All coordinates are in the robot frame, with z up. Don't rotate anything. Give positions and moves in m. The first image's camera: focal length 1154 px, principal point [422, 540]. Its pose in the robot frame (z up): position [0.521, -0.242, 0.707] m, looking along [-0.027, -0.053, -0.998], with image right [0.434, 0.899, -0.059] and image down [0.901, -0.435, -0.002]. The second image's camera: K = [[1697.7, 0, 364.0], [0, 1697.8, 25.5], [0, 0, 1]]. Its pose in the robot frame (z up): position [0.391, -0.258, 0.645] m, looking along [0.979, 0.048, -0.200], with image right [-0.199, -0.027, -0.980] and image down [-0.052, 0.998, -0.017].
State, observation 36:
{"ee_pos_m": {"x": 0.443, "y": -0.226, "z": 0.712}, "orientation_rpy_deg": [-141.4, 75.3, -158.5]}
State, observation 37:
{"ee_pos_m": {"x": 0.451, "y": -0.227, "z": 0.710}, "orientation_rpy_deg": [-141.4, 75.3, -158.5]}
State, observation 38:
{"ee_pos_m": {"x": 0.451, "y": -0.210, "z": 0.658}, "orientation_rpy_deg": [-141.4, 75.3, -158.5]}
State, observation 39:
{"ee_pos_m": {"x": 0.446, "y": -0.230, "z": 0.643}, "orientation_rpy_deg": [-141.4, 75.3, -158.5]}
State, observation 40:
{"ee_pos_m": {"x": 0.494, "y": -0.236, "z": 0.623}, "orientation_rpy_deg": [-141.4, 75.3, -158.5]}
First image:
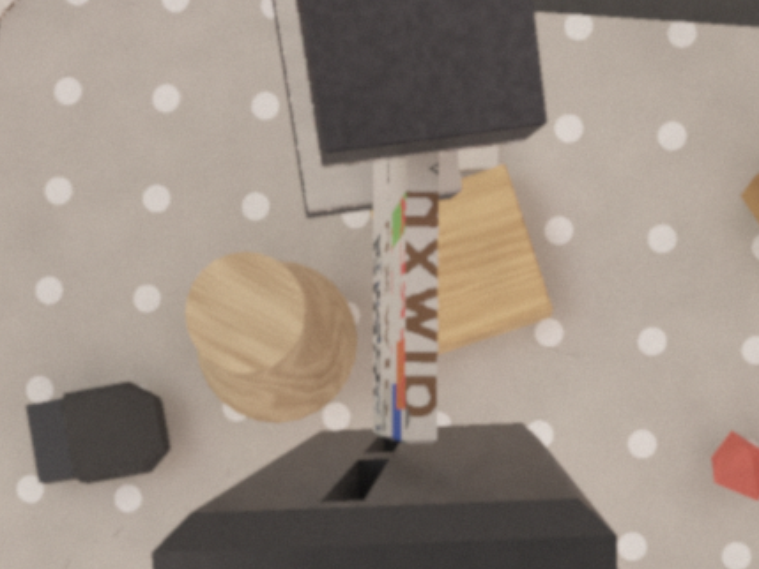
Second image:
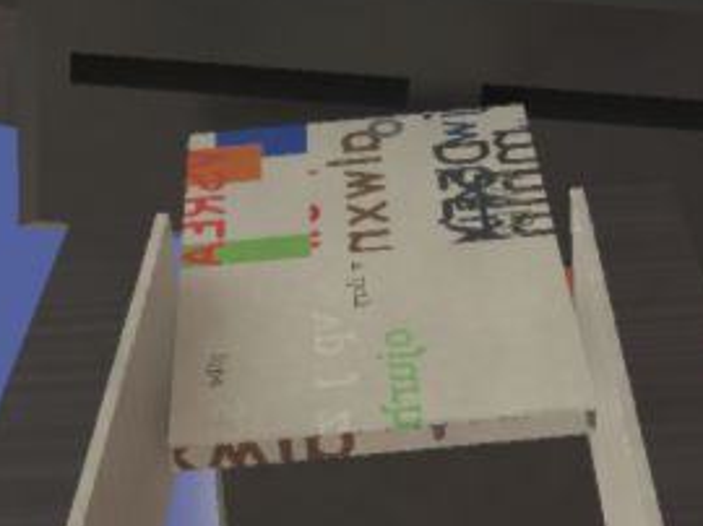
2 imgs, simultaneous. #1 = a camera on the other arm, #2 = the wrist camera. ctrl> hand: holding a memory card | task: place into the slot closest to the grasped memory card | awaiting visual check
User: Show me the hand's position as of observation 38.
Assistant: {"x": 0.451, "y": -0.210, "z": 0.658}
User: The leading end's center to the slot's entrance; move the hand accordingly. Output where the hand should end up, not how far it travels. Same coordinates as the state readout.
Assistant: {"x": 0.496, "y": -0.239, "z": 0.631}
